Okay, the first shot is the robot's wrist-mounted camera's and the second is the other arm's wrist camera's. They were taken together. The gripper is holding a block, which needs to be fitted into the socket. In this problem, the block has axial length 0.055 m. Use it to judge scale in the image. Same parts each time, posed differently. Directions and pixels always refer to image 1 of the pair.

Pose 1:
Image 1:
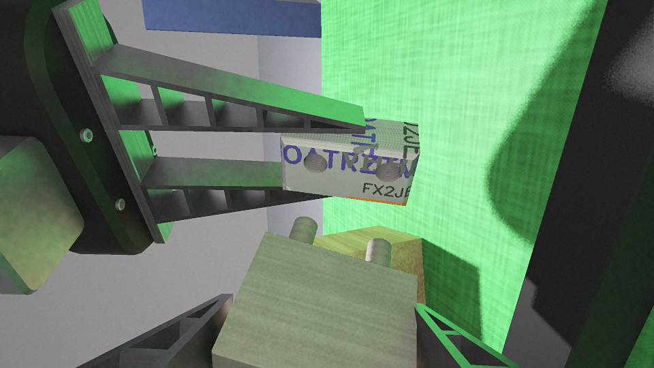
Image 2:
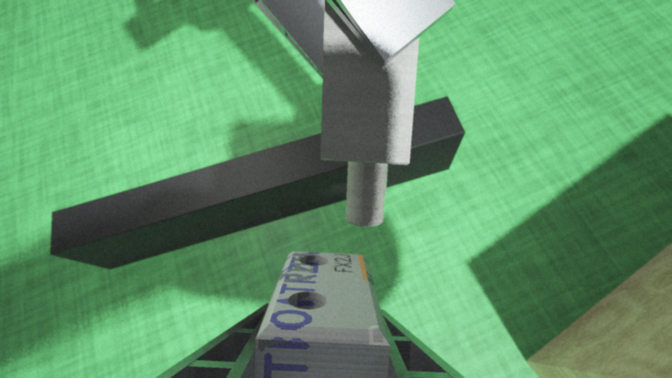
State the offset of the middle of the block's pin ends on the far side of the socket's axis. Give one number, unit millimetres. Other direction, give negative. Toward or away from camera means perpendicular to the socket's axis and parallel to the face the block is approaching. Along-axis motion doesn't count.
14.7
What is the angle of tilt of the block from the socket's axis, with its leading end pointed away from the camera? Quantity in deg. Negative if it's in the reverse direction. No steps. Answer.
1
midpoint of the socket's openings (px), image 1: (351, 168)

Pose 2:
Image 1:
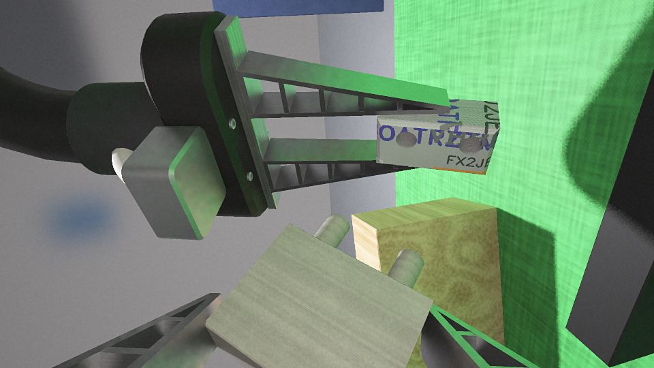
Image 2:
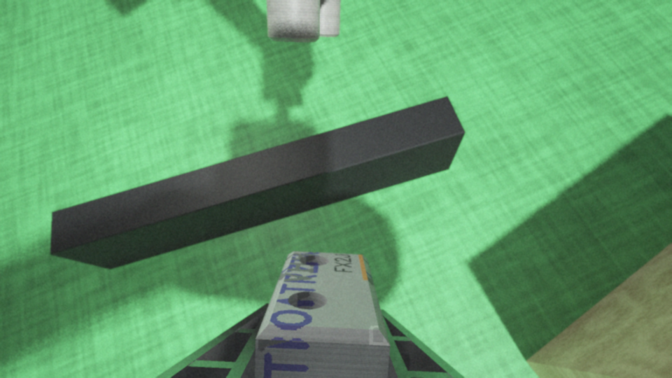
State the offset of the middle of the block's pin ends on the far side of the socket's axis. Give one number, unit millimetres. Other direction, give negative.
-1.4
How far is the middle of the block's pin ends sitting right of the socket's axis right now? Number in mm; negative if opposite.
-18.5
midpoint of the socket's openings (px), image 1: (437, 143)

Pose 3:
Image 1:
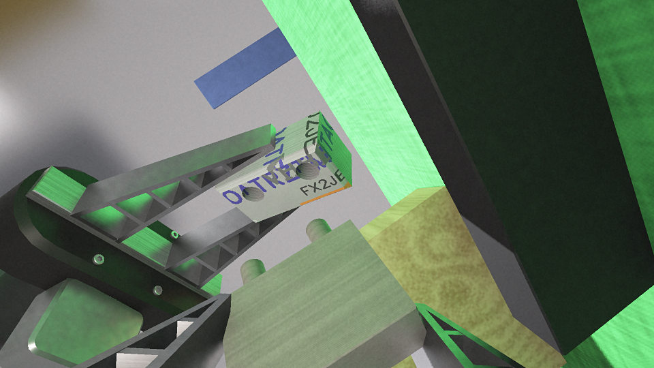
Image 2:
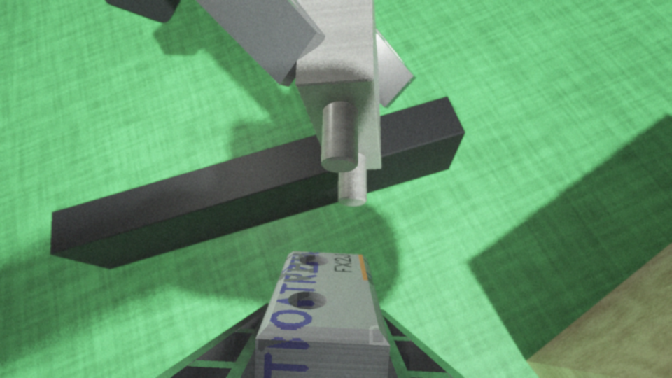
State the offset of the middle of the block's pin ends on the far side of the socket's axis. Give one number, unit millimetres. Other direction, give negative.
6.1
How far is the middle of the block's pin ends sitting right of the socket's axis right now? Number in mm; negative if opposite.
5.9
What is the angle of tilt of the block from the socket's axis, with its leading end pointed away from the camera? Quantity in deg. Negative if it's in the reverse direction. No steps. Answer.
21
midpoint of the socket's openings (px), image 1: (279, 183)

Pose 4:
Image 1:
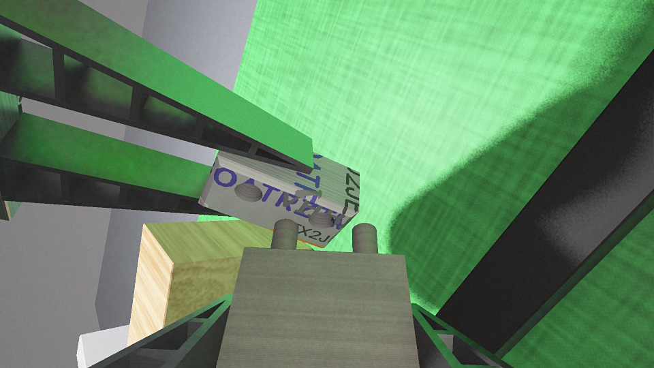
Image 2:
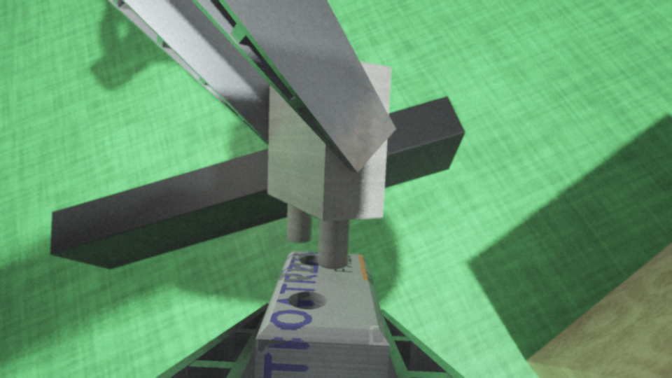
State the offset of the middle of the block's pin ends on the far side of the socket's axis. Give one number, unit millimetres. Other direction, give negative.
5.2
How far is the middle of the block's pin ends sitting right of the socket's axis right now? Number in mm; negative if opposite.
15.0
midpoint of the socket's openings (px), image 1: (286, 207)

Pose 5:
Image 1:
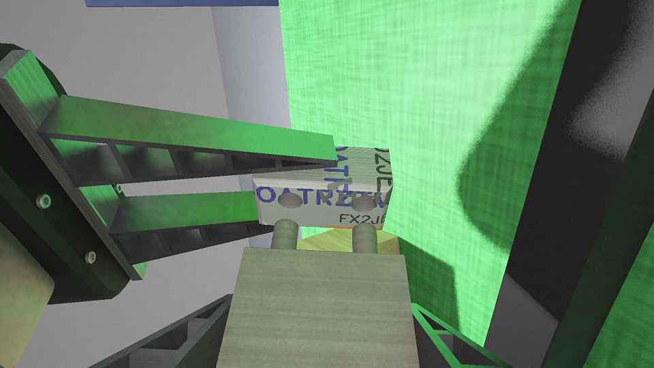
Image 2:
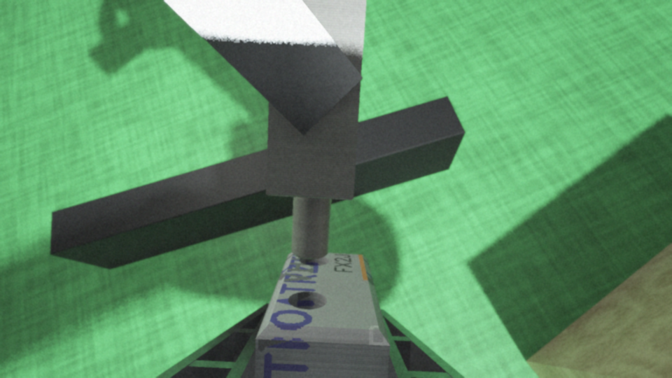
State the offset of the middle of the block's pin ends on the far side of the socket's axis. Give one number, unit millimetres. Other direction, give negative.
0.0
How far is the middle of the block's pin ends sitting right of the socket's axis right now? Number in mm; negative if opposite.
0.0
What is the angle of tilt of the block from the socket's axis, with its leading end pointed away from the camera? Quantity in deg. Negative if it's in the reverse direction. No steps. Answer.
0
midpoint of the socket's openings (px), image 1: (326, 202)

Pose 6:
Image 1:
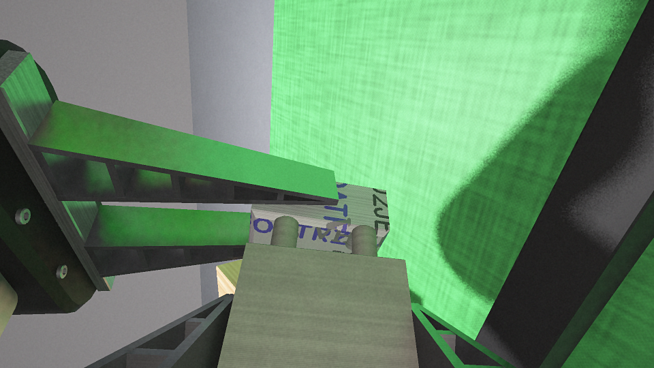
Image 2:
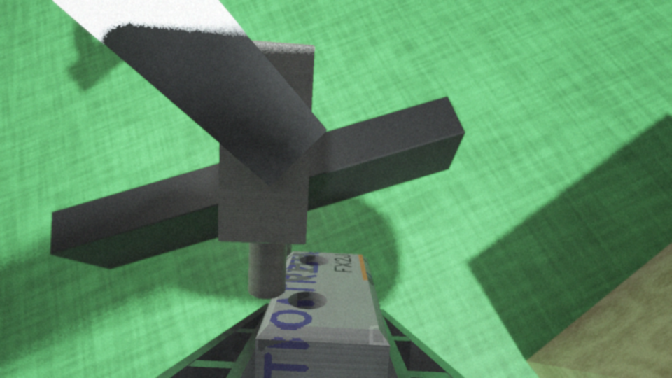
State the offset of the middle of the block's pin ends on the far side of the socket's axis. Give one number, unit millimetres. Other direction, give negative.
-10.8
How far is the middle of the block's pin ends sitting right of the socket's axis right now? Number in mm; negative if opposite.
0.9
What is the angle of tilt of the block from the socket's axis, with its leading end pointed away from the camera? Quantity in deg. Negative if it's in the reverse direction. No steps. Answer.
0
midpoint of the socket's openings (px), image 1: (322, 239)
